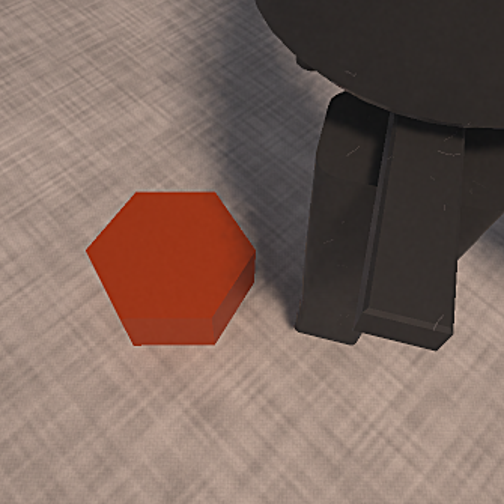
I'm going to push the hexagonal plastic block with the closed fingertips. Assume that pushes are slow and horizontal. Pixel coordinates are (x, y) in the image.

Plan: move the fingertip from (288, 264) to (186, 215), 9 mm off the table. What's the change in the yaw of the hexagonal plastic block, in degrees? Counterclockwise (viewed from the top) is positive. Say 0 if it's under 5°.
49
